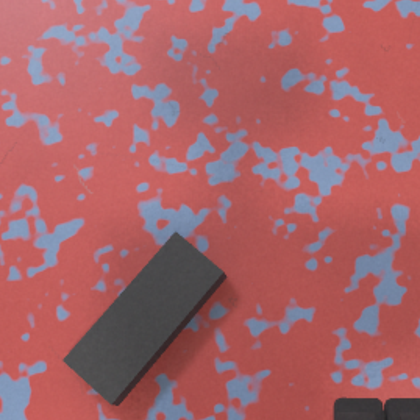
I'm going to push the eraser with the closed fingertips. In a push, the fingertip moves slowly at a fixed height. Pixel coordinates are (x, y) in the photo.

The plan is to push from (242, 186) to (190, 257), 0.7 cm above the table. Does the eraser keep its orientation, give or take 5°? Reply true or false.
true
